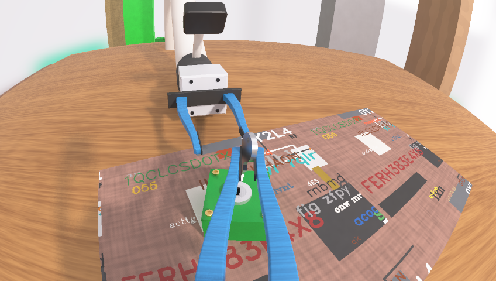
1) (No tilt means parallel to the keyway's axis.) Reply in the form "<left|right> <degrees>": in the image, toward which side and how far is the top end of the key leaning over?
right 9

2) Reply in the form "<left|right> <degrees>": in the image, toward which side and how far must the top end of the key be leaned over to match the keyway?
left 9

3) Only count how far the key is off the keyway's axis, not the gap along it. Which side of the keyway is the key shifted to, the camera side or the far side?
The camera side, 1.6 mm.

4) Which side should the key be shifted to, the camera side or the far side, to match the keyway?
The far side, 1.6 mm.

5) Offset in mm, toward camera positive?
1.6 mm
